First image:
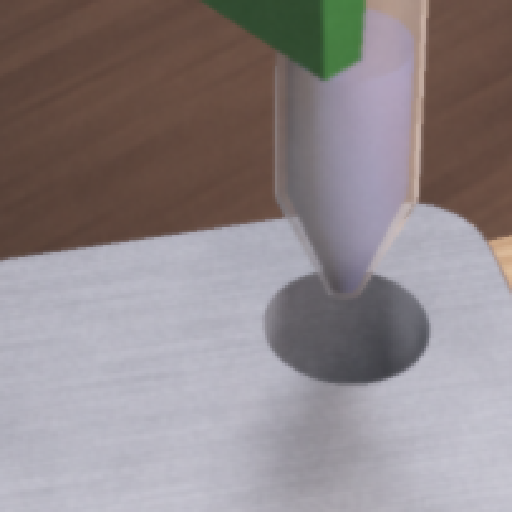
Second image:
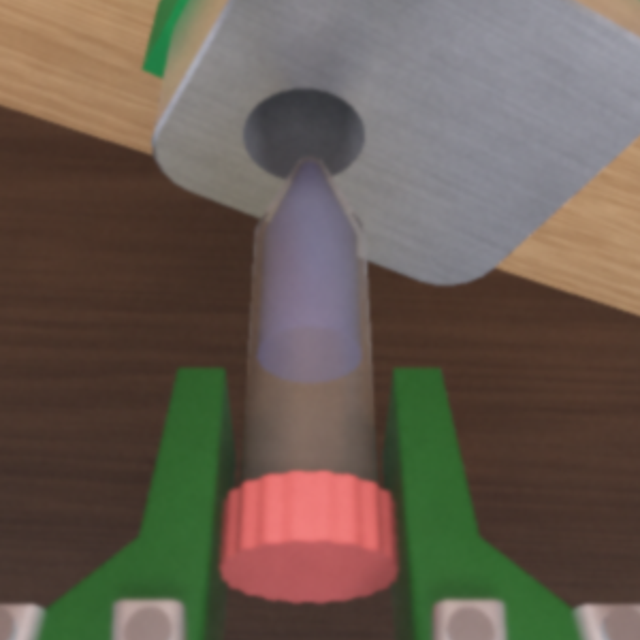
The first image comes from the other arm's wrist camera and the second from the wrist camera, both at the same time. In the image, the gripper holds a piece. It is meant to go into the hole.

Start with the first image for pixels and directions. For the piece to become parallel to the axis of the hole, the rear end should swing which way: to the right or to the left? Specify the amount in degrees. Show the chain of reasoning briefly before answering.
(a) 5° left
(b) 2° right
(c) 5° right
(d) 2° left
Leading end at [344, 288]
30 mm back along its center line: [348, 94]
If it were straight, that would be at [358, 101]
The difference has a component of 10.6 px to the left
At about 8.59 px/mm, that's 10.6 / 8.59 = 1.2 mm
Its rear end leans asin(1.2 / 30) = 2° that way, so its leading end points to the right
Answer: b

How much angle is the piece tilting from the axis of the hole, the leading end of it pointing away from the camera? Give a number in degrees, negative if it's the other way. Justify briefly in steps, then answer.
Leading end at [344, 288]
30 mm back along its center line: [348, 94]
If it were straight, that would be at [358, 101]
The difference has a component of 6.4 px further from the camera
At about 5.37 px/mm, that's 6.4 / 5.37 = 1.2 mm
Its rear end leans asin(1.2 / 30) = 2° that way, so its leading end points nearer to the camera
Answer: -2

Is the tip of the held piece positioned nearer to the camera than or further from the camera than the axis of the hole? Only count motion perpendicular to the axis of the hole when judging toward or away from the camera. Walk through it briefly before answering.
The first image: leading end at [344, 288], hole at [346, 325]
The second image: leading end at [310, 165], hole at [304, 137]
Let g be the gap along the axis, d the offset away from the first image's camera, and s the offset to the right in the first image
s ≈ -0.7 mm
In the first image it looks 4.6 mm out along the axis: 0.72 g + 0.69 d = 4.6
In the second image it looks 1.1 mm across the axis (right is positive): -0.75 d - 0.67 s = 1.1
Solving: g = 7.2 mm, d = -0.8 mm
Answer: Nearer
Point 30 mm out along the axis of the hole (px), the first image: [361, 144]
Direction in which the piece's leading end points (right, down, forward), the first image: [0.05, 0.76, 0.65]
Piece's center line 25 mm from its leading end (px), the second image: [309, 285]
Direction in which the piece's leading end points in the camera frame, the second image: [0.00, -0.77, 0.64]
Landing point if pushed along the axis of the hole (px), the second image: [310, 137]
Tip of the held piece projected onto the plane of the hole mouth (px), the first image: [340, 330]
